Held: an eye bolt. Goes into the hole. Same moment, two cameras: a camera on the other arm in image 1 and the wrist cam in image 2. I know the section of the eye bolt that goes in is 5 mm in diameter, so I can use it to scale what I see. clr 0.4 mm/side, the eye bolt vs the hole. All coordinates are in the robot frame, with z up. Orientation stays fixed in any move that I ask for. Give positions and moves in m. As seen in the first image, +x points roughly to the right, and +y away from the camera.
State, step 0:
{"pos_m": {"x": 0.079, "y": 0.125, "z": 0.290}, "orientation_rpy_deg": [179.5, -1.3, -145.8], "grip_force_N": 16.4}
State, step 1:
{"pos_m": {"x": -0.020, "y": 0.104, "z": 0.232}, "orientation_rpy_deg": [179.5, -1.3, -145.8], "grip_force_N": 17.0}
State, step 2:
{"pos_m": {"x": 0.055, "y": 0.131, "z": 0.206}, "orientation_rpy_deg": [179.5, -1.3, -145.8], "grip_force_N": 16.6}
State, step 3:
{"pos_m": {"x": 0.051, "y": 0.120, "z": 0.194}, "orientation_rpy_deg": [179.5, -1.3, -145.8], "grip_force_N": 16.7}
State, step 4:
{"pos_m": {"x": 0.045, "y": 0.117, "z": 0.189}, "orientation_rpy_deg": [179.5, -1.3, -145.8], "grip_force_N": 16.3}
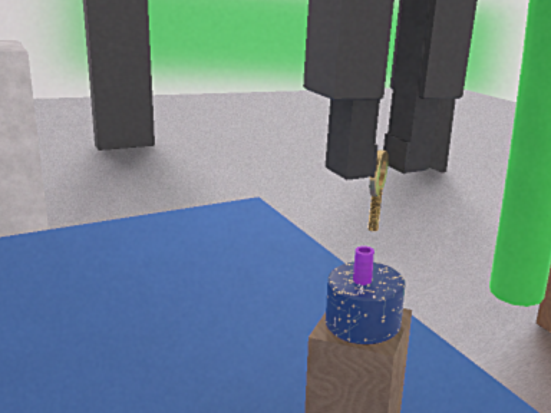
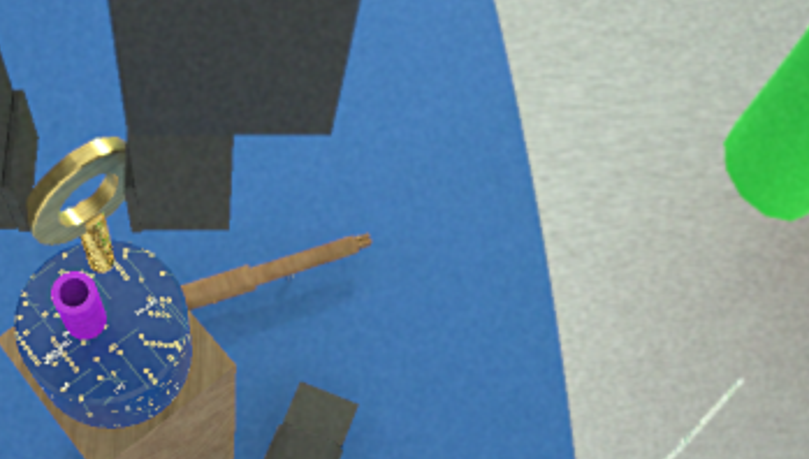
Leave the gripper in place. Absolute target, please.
{"x": 0.045, "y": 0.117, "z": 0.189}

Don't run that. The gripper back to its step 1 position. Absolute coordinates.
{"x": -0.020, "y": 0.104, "z": 0.232}
